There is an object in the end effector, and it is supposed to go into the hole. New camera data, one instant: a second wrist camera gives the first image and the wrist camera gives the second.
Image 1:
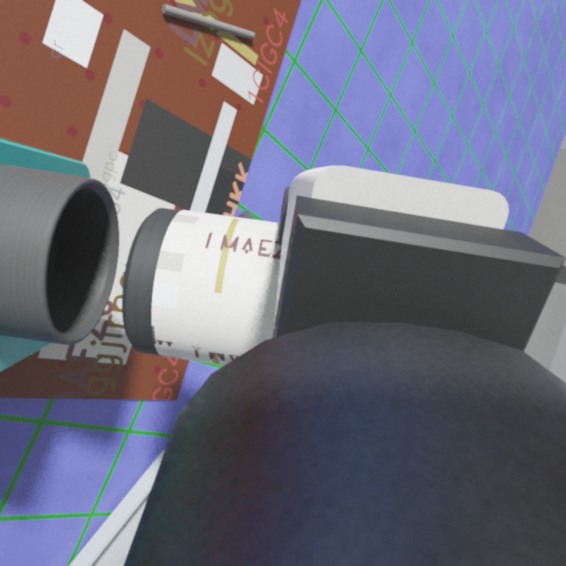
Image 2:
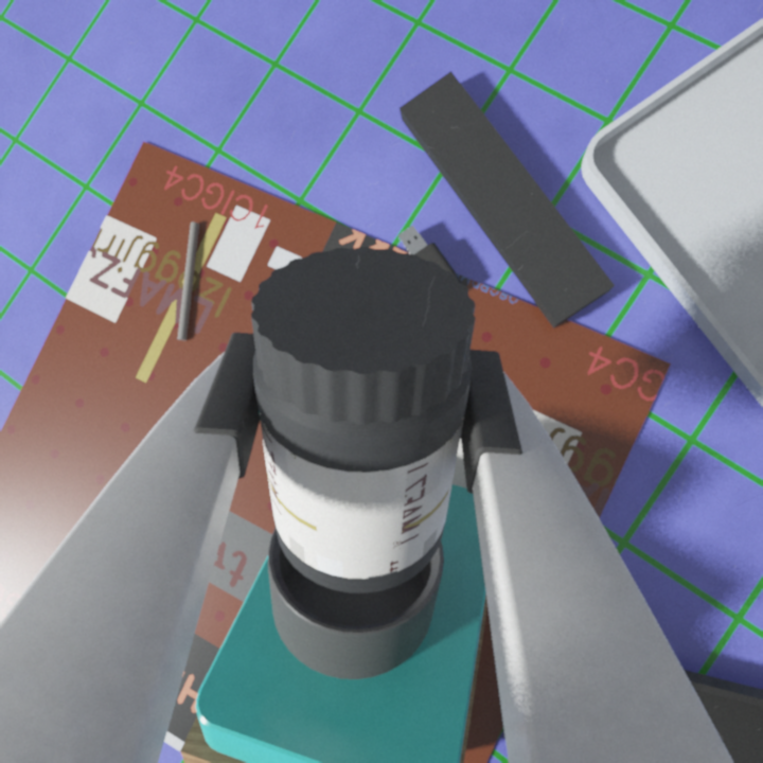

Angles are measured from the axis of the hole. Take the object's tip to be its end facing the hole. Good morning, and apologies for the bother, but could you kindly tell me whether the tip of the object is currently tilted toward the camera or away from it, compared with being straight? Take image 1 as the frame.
Away
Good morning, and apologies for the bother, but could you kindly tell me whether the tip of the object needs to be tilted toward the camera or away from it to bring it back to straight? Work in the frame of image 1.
Toward
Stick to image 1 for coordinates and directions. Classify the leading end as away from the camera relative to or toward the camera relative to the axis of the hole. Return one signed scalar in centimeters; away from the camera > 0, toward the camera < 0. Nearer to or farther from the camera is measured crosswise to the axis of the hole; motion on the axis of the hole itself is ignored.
-0.43
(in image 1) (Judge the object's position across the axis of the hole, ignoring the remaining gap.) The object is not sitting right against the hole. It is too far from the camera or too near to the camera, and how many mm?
Too near to the camera, by 4.3 mm.
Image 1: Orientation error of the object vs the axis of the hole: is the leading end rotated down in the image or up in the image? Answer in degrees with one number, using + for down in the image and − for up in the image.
1
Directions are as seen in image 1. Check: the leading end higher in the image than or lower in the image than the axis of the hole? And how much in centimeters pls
0.25 cm lower
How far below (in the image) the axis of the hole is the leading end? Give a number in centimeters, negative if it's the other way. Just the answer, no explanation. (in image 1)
0.25
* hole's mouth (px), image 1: (88, 262)
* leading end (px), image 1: (148, 279)
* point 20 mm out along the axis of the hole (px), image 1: (150, 271)
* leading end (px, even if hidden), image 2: (360, 519)
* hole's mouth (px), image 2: (356, 549)
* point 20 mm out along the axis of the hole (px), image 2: (359, 507)
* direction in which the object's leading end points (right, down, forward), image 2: [-0.03, 0.75, 0.66]
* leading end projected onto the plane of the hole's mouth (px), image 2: (357, 563)
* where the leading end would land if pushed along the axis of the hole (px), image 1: (81, 269)
